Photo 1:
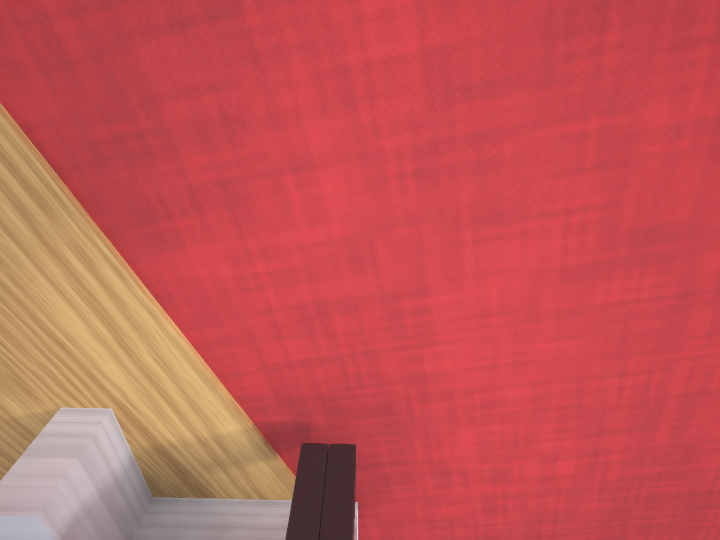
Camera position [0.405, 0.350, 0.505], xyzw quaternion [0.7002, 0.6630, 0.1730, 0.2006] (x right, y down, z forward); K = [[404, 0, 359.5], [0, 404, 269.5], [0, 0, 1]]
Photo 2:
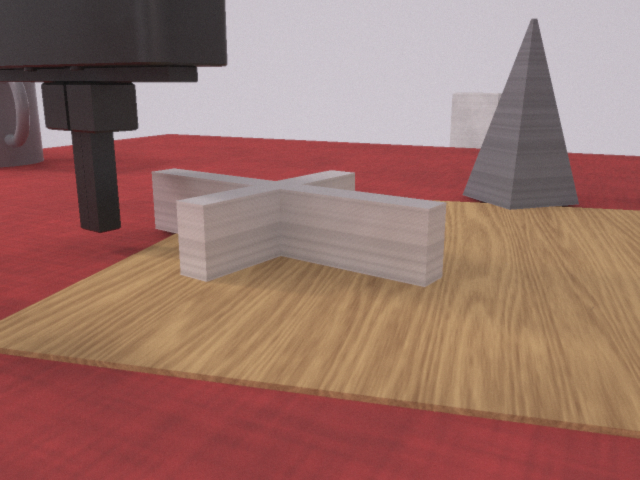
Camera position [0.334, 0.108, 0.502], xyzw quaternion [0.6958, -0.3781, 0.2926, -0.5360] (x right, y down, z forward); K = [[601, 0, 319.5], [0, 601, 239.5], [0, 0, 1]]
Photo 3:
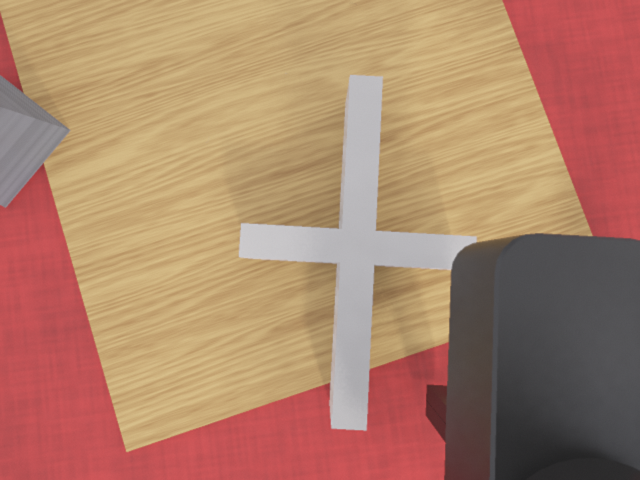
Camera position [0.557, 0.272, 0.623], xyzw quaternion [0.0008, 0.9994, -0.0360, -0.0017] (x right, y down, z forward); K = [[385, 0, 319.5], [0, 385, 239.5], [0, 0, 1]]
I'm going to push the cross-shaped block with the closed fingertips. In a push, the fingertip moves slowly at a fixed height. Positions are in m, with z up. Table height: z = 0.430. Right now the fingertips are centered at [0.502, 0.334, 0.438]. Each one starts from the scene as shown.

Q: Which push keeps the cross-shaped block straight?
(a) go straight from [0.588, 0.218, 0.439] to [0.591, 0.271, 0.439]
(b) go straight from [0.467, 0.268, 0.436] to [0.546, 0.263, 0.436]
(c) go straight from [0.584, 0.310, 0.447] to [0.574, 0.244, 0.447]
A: (b)

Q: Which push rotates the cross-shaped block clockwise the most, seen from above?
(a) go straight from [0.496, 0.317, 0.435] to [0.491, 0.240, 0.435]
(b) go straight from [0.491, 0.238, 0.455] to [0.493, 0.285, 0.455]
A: (b)

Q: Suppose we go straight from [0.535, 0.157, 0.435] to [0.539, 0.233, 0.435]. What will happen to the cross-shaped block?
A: It slides along with almost no turn.

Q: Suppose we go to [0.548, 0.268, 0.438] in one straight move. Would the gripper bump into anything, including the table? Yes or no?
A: Yes

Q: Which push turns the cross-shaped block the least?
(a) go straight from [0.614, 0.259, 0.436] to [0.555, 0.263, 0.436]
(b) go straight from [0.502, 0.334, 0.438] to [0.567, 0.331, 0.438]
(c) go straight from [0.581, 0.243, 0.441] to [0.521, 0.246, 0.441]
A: (a)

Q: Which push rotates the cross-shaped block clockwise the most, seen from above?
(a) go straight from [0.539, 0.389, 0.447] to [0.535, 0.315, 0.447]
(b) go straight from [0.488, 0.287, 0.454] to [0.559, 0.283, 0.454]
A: (b)
